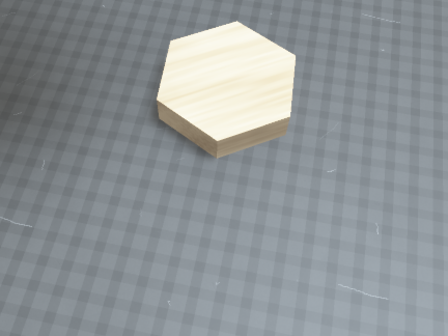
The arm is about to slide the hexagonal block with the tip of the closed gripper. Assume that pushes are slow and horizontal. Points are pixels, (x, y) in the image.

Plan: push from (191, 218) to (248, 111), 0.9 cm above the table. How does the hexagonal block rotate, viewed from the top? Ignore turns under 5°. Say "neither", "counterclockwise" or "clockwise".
counterclockwise
